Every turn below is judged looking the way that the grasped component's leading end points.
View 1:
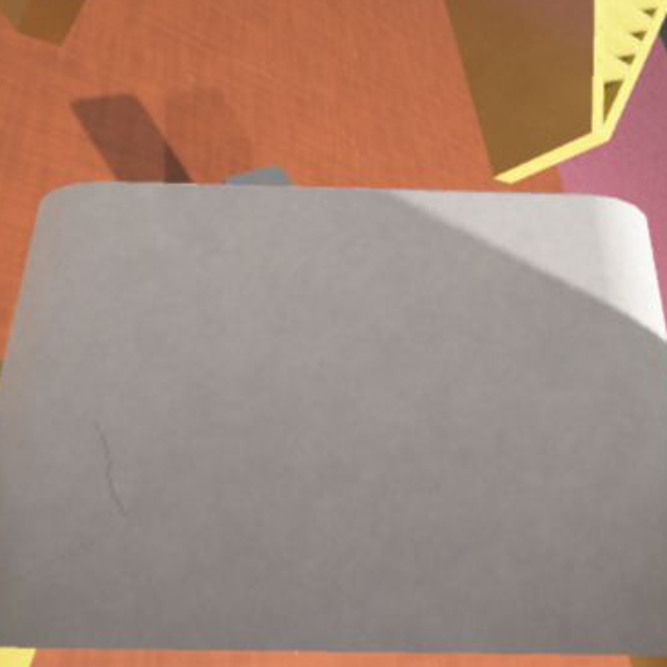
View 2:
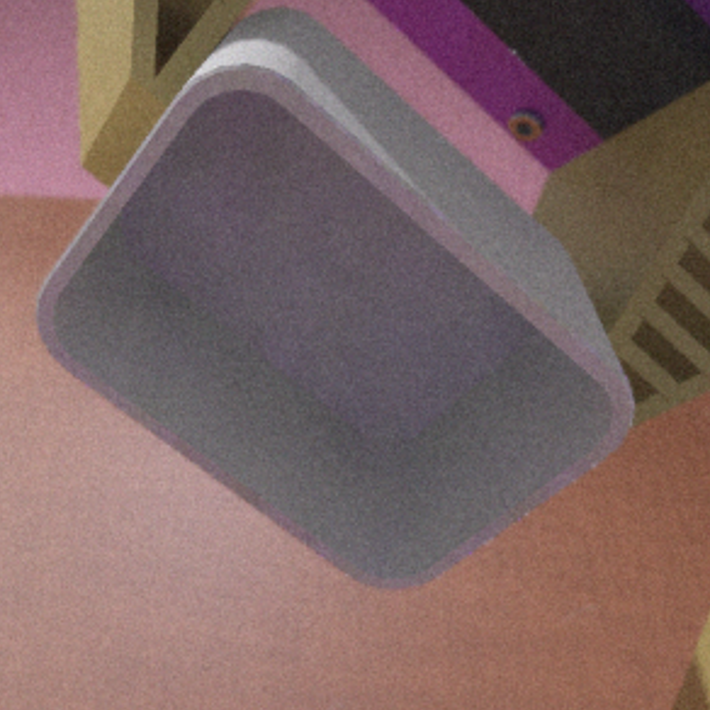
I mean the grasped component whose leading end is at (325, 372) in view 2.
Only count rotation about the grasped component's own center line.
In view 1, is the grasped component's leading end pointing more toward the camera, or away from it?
Away
